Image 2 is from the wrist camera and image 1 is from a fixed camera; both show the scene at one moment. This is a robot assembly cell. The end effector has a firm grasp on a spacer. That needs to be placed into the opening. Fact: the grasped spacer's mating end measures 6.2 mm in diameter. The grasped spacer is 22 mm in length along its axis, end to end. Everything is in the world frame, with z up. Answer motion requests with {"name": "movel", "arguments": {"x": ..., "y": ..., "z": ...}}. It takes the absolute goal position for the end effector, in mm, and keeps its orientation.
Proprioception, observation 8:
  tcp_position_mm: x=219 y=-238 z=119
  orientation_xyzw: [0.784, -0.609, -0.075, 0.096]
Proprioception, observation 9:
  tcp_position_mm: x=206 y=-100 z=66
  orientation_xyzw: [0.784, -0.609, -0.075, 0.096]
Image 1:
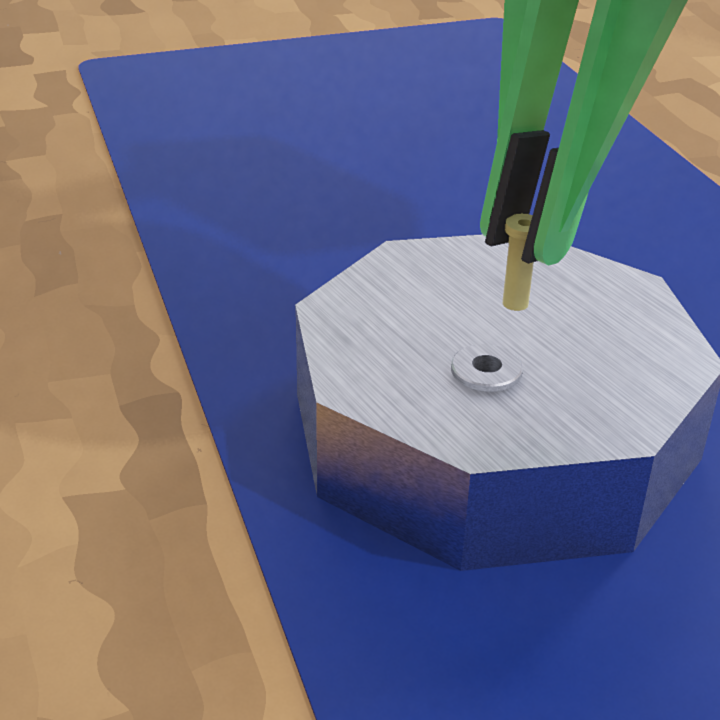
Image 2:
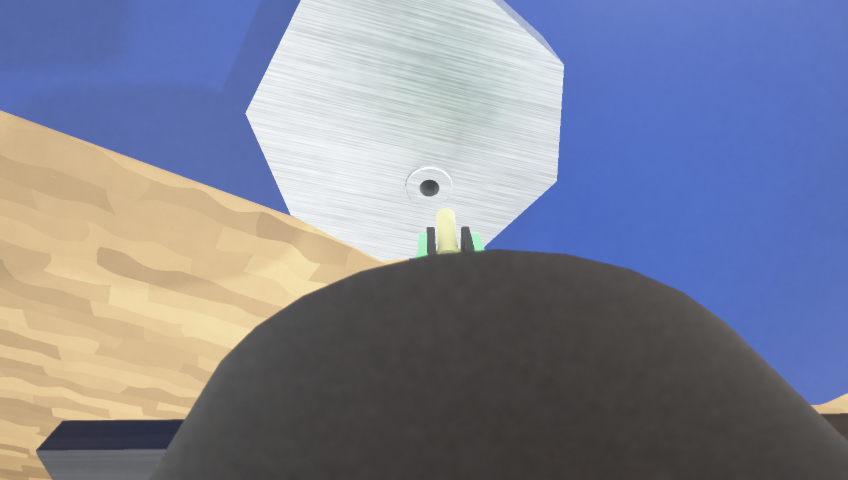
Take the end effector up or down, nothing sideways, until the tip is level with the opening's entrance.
{"name": "movel", "arguments": {"x": 206, "y": -100, "z": 47}}
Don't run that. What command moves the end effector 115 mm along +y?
{"name": "movel", "arguments": {"x": 206, "y": 15, "z": 66}}
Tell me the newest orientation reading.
[0.784, -0.609, -0.075, 0.096]
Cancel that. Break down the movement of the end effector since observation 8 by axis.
x=-13 y=138 z=-53
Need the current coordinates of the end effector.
x=206 y=-100 z=66
